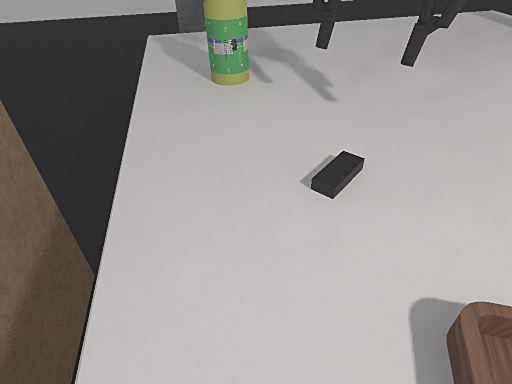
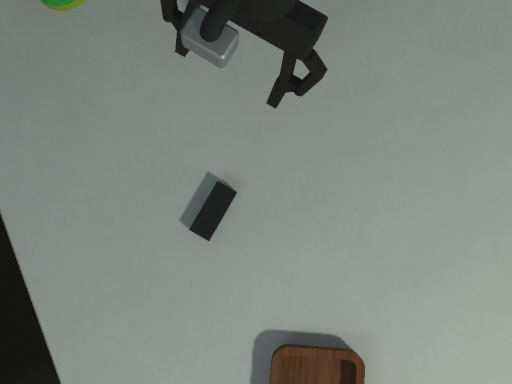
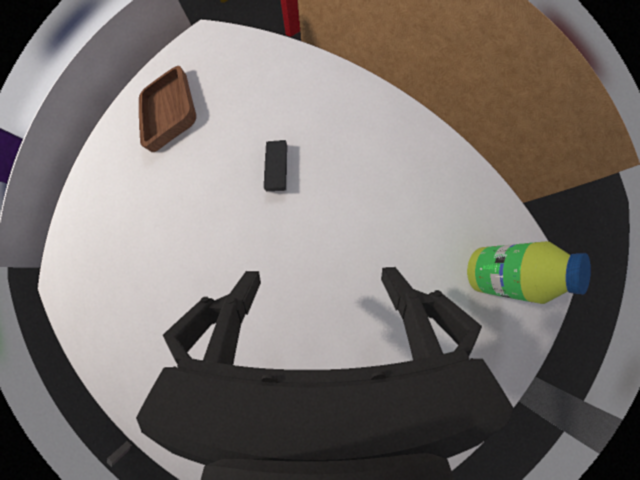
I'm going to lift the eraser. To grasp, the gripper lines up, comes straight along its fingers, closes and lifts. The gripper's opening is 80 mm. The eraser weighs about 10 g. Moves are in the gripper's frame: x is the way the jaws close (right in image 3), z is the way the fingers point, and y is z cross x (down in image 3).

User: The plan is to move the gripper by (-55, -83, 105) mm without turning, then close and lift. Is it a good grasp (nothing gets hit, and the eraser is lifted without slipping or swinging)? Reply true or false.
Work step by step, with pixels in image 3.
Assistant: Open fingertips: (228, 156) and (302, 150)
Their height above the table: 9 mm
Way in: clear.
The fingers overlap it by 5 mm from their tips.
Width at the pads: 22 mm
Once gripped, the pads press on it about 10° from head-on.
Weight: about 10 g
Center of mass: (275, 165)
The pads can hold that.
Answer: true

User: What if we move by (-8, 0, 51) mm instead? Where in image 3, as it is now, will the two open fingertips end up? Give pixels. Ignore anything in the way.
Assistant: (264, 247) and (356, 245)

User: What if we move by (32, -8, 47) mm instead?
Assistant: (309, 239) and (402, 236)

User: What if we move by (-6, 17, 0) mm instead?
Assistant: (255, 298) and (370, 295)

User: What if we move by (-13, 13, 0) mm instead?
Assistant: (245, 292) and (360, 291)

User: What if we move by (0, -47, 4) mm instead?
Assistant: (252, 205) and (385, 201)

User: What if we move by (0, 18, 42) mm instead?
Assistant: (274, 270) and (367, 267)

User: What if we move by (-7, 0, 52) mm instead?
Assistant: (266, 247) and (358, 244)
